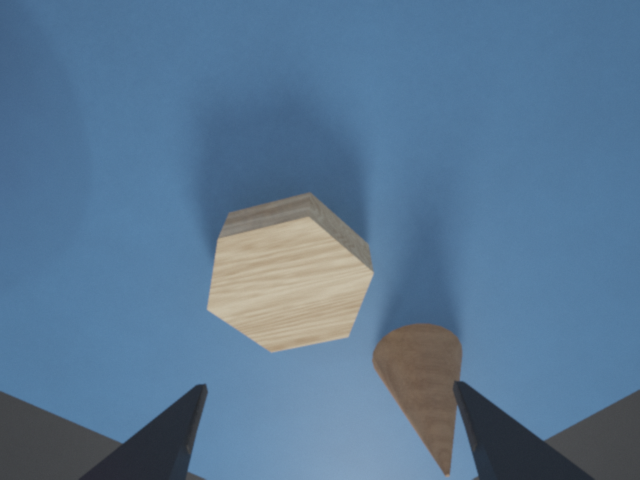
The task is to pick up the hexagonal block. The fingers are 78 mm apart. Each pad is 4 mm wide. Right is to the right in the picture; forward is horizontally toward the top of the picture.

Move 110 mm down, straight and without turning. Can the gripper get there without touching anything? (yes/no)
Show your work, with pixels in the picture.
Path of the gripper's tip: (329, 386) to (326, 220)
Height above the table: 93 mm to -18 mm
After 69 mm, a finger hits the hexagonal block at (242, 269).
Answer: no
